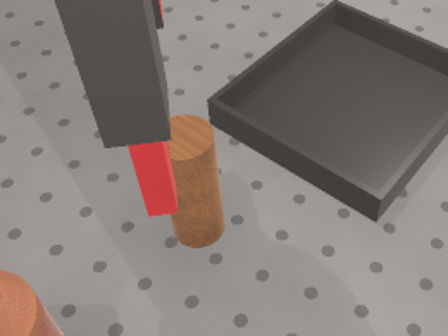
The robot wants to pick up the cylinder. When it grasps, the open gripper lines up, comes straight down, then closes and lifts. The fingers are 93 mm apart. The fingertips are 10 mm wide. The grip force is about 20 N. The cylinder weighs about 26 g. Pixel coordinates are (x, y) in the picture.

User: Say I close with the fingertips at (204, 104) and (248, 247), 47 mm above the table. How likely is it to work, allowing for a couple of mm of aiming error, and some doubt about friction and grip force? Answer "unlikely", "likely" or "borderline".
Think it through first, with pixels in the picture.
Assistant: Way in: clear.
The fingers overlap it by 24 mm from their tips.
They only catch its edge, so the first finger pushes it aside.
Answer: unlikely
